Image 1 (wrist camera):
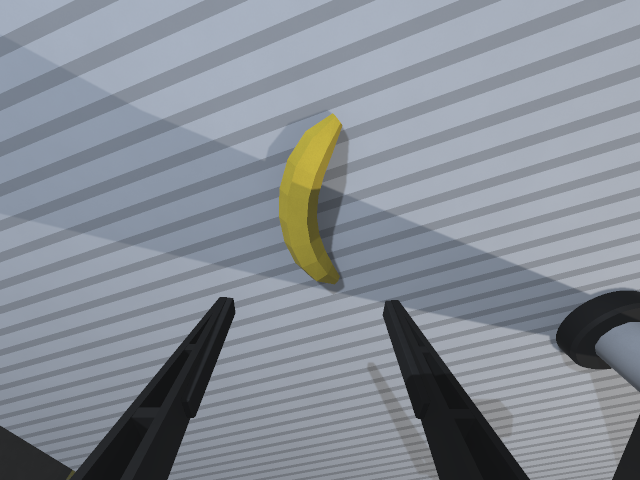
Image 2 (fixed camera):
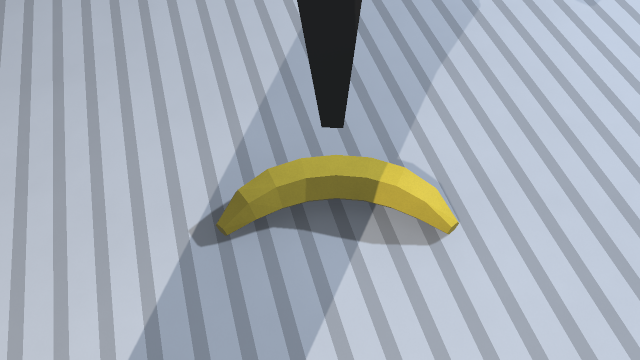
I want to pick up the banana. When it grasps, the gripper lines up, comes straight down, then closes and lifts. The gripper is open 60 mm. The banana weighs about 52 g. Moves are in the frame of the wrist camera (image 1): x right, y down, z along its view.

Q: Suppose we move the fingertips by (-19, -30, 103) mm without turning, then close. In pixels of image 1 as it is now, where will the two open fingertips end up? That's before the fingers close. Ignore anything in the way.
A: (253, 235) and (328, 237)

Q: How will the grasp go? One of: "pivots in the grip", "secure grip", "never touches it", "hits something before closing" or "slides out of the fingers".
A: secure grip
